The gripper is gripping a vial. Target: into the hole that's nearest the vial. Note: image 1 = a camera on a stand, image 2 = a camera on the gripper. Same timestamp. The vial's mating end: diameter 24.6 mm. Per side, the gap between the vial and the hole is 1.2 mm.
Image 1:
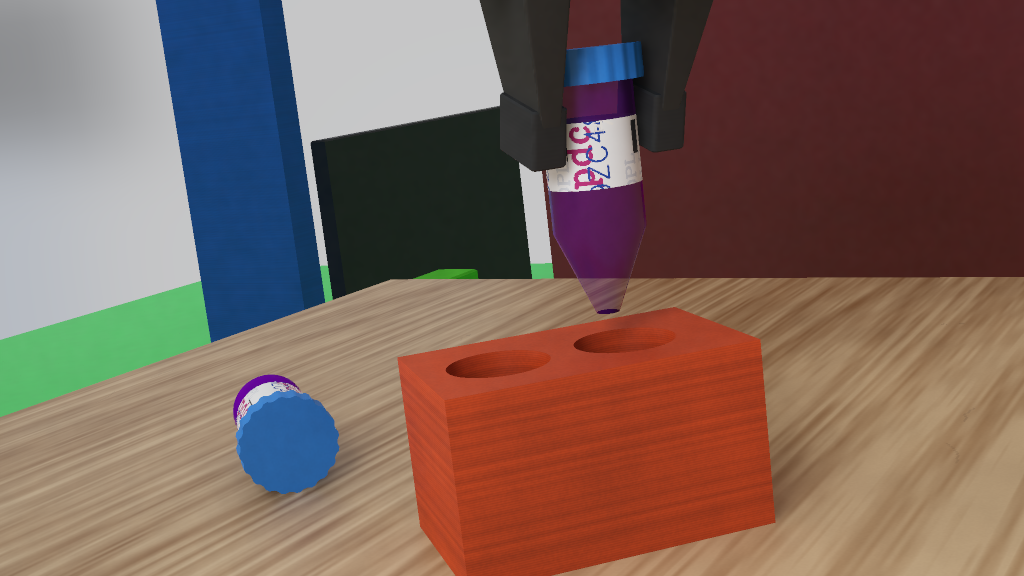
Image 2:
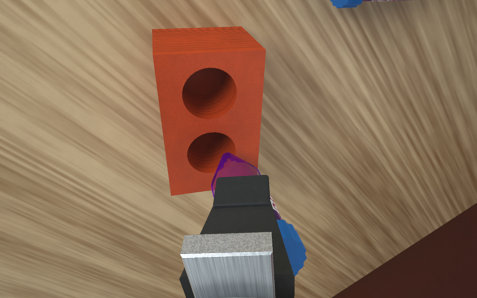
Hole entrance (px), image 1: (624, 339)
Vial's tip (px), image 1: (608, 311)
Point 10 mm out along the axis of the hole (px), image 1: (620, 302)
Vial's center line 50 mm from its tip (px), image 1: (588, 122)
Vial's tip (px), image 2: (227, 157)
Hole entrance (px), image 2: (211, 153)
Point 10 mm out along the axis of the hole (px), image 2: (214, 164)
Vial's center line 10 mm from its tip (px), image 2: (231, 168)
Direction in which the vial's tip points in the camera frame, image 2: [-0.23, -0.54, 0.81]
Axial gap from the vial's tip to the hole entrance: 0.66 cm
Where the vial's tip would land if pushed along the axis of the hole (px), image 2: (225, 150)
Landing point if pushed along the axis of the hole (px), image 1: (610, 335)
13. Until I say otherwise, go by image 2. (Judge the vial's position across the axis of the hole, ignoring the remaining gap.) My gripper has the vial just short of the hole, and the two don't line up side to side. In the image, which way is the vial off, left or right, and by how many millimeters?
Right, 7.4 mm
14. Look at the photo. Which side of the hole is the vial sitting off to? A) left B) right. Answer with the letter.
B
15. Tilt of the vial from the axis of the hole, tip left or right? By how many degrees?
0 degrees
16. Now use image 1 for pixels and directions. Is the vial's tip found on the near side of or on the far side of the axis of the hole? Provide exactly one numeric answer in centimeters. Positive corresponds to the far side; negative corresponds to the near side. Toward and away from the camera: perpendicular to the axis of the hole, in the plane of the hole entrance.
+0.65
